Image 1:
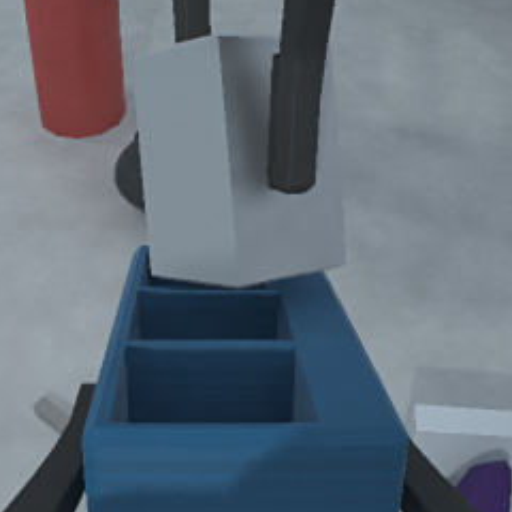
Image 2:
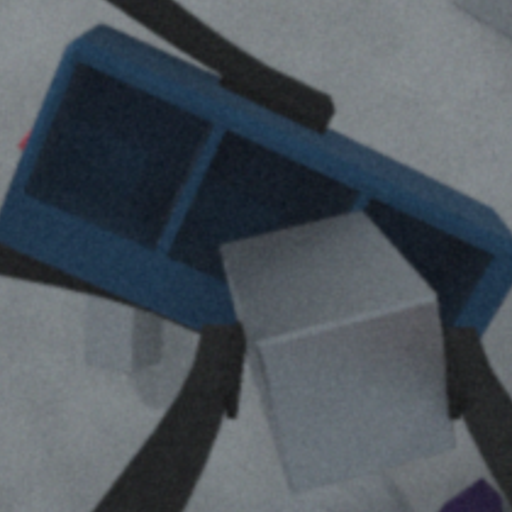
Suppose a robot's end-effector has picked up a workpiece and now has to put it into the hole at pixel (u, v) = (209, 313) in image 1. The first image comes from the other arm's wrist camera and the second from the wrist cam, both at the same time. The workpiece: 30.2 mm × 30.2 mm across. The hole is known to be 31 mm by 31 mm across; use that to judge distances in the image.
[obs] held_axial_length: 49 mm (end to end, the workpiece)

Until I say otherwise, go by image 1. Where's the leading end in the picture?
[248, 272]
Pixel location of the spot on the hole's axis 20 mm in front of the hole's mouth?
[210, 216]
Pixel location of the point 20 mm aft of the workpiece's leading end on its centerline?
[240, 180]
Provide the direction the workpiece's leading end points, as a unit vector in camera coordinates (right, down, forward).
[0.09, 0.97, 0.22]
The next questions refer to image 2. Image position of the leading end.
[304, 292]
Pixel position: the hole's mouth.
[261, 224]
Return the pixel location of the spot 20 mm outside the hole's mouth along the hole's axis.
[262, 258]
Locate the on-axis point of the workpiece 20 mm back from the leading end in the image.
[324, 330]
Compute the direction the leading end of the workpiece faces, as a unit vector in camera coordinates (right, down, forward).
[-0.20, -0.32, 0.93]
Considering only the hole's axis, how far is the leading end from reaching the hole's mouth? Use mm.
4.6 mm
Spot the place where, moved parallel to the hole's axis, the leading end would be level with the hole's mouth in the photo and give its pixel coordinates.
[303, 284]
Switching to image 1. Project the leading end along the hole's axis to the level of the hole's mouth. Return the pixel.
[247, 292]
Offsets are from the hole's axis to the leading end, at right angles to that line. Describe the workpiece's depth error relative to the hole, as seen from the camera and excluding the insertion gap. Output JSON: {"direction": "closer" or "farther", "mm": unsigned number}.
{"direction": "farther", "mm": 14.3}
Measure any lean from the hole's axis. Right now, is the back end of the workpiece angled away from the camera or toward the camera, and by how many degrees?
Away from the camera, 7 degrees
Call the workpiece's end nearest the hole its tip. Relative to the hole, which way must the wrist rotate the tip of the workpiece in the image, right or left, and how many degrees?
Left, 5 degrees
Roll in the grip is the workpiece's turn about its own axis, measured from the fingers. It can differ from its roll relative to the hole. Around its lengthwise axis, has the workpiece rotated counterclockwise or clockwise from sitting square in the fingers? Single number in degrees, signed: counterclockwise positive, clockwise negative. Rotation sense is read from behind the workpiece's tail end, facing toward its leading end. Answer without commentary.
12
